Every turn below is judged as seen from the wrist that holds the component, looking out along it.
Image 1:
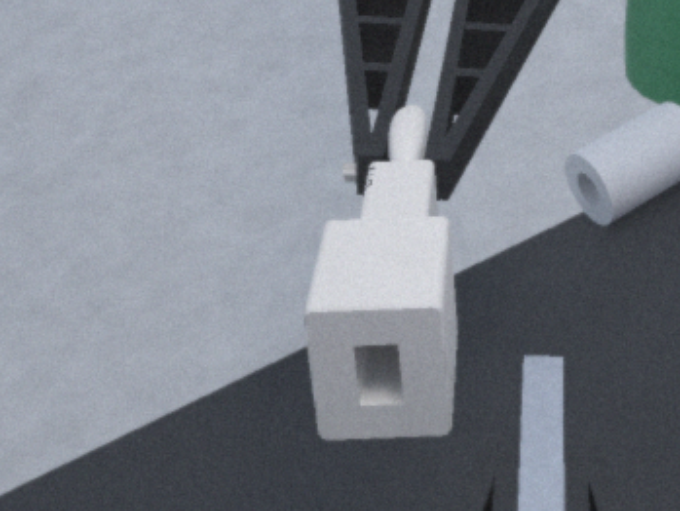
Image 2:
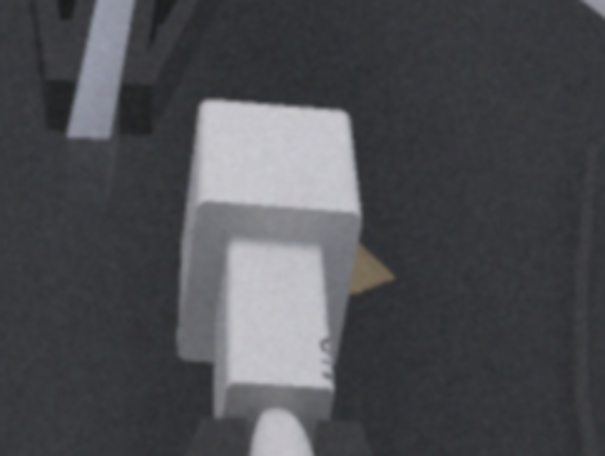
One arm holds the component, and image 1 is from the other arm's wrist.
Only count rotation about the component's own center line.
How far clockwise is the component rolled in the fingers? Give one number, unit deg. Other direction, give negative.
5.0
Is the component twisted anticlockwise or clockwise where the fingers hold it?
clockwise
